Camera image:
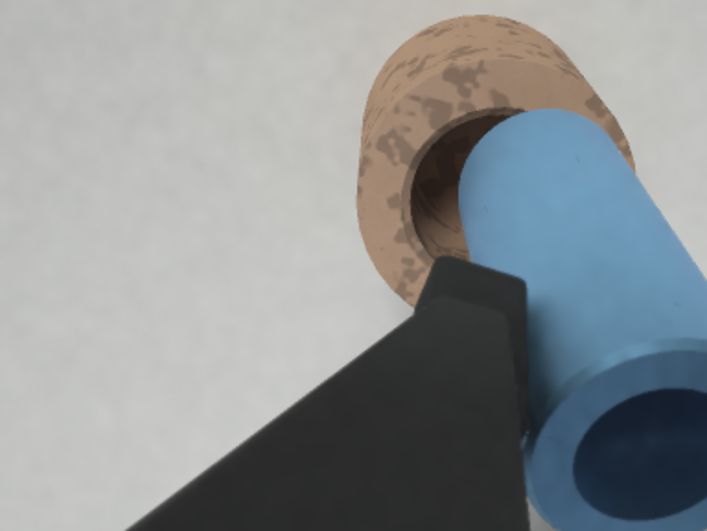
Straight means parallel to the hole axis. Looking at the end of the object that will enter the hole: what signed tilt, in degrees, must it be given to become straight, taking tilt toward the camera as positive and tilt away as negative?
-3.3°
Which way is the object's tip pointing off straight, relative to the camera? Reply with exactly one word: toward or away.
toward
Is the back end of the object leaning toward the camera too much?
No
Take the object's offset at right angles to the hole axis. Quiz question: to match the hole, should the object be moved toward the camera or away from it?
Away from it
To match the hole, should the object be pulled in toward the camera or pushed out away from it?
Pushed out
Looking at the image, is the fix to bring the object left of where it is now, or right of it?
The fix is to bring it left.
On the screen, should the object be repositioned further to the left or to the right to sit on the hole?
It should be repositioned further to the left.
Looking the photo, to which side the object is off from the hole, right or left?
Right
